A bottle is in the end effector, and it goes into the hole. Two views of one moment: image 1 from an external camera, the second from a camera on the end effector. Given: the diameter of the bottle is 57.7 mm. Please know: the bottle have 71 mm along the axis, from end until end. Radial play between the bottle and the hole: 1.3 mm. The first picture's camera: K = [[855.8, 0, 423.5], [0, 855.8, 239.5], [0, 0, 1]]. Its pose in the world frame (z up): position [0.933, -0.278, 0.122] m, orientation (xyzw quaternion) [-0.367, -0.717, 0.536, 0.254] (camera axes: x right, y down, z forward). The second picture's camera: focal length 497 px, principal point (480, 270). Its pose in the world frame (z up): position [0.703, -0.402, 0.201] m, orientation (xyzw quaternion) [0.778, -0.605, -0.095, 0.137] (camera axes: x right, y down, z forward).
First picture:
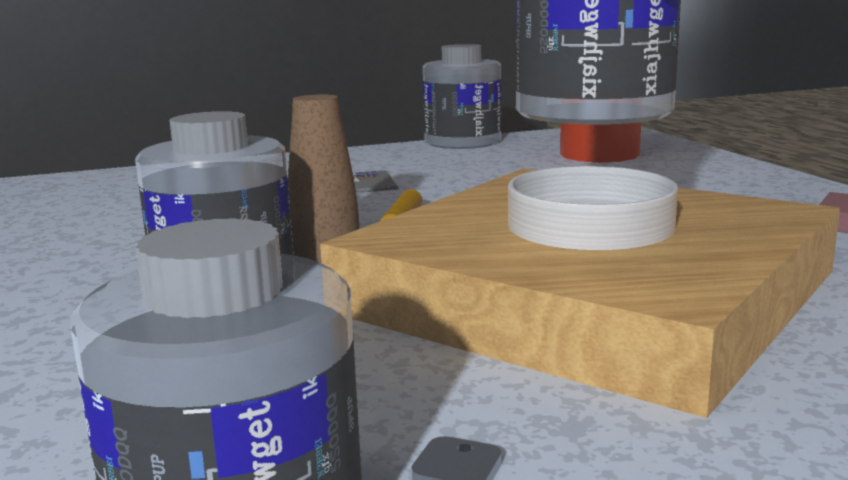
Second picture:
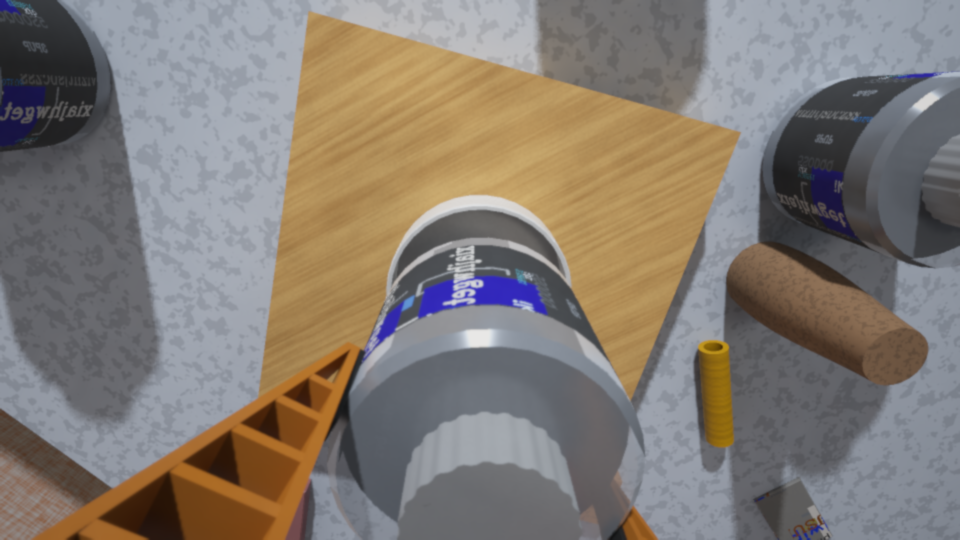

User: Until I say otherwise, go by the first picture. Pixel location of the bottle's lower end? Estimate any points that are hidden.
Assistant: (593, 112)
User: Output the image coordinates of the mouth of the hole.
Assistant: (591, 183)
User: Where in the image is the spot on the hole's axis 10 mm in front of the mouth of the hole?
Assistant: (592, 157)
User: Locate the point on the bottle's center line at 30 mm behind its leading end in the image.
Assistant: (596, 29)
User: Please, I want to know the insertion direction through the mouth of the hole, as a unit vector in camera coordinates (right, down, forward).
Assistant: [0.03, 0.95, 0.30]
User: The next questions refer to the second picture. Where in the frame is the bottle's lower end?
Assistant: (480, 331)
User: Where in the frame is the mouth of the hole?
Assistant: (479, 296)
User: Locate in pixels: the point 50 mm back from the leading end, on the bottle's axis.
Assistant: (485, 446)
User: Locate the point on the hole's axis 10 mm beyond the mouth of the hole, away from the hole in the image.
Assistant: (479, 307)
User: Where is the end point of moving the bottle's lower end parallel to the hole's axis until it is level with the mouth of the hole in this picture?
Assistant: (479, 296)
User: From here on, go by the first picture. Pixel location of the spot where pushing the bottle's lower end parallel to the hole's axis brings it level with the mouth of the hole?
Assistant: (591, 183)
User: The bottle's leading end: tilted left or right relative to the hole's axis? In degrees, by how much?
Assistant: 0 deg
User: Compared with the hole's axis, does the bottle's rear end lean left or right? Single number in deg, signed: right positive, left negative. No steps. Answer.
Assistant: 0
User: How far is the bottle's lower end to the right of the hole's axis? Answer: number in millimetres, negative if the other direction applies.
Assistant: 0
